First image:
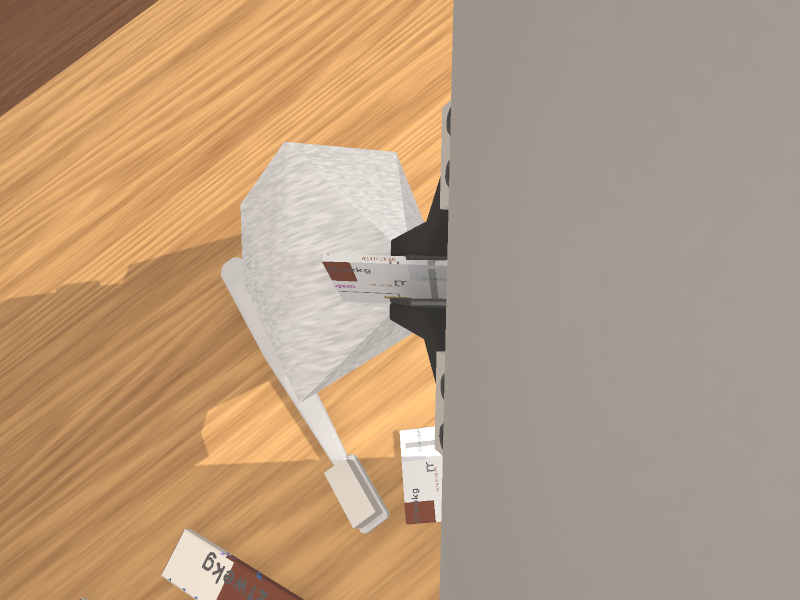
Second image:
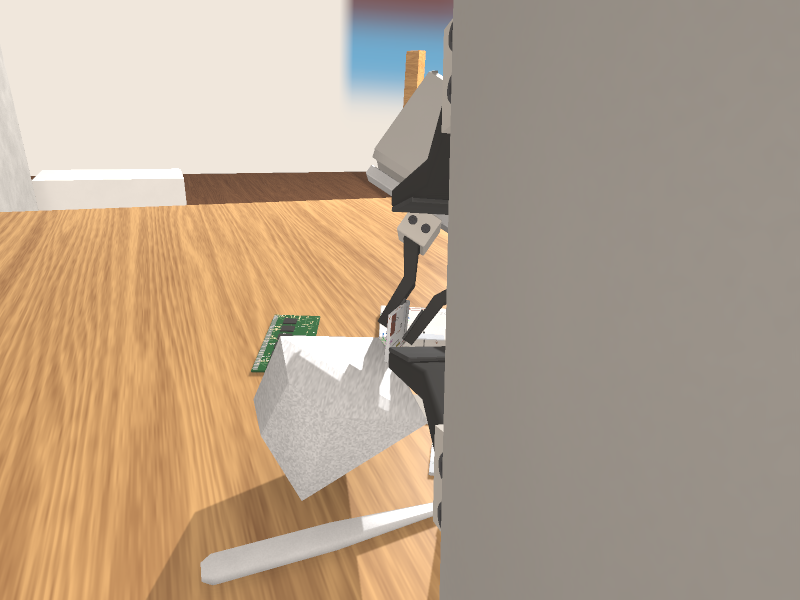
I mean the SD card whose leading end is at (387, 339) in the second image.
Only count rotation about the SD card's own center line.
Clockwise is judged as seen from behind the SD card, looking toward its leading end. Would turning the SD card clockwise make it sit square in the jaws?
no
